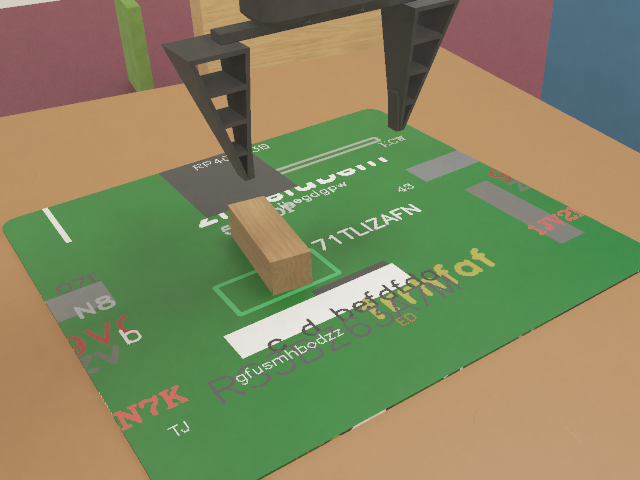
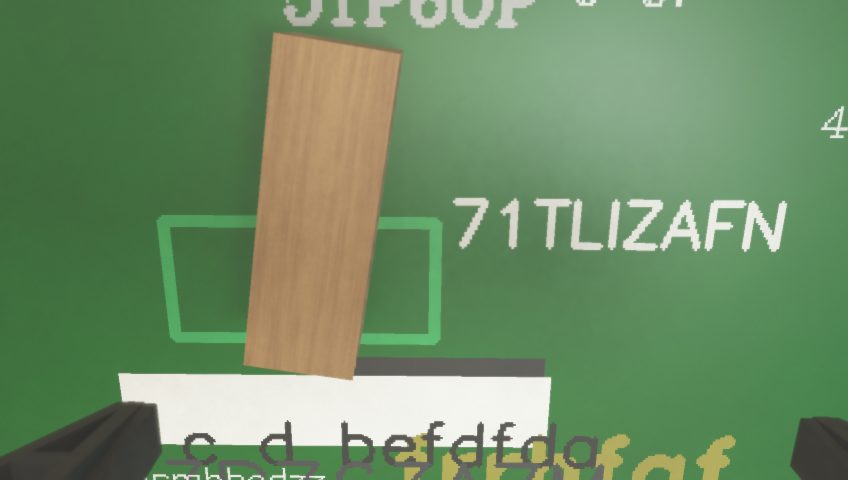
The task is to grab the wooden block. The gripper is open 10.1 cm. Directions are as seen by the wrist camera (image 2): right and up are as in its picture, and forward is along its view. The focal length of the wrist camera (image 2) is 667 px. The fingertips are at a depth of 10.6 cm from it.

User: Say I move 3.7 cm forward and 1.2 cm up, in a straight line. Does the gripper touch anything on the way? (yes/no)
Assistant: no
